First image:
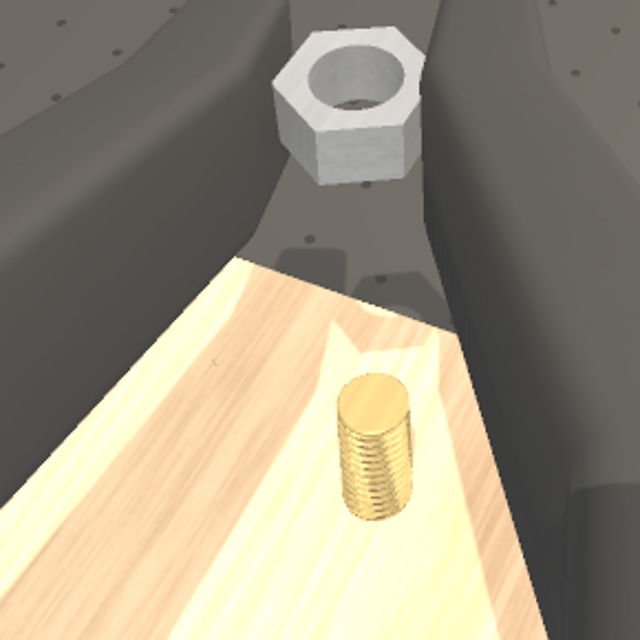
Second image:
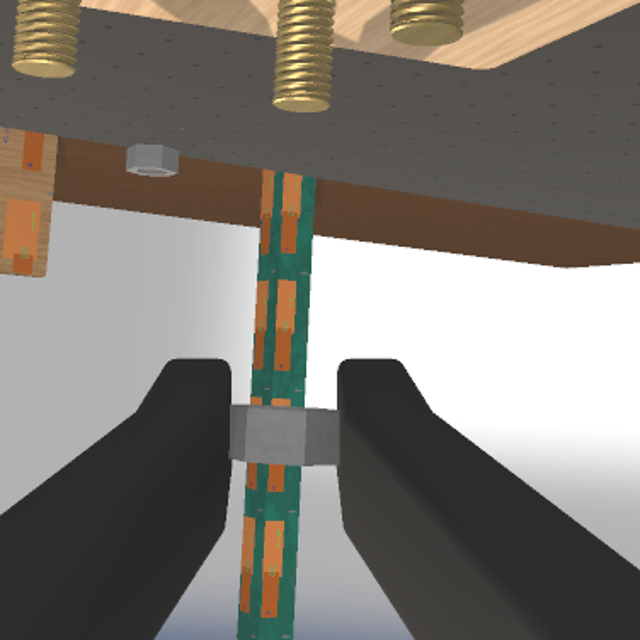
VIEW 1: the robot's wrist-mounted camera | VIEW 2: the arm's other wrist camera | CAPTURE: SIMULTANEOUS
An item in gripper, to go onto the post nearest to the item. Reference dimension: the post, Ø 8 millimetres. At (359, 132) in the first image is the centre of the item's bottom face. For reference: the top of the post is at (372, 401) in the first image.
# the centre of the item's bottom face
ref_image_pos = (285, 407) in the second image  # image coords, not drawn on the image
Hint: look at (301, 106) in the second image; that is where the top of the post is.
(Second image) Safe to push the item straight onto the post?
Yes. It's lined up and straight, so push it straight on.
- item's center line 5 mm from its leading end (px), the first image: (357, 91)
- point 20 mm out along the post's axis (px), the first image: (366, 276)
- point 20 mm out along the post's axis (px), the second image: (293, 254)
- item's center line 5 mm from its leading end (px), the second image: (283, 446)
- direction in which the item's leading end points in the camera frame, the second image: [0.05, -0.98, 0.17]
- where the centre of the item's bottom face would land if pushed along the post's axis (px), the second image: (301, 106)
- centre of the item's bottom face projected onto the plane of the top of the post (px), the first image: (372, 400)
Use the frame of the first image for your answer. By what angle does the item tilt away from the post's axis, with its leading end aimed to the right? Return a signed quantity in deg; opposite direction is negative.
0
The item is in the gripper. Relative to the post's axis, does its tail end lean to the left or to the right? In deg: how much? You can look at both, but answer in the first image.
0°
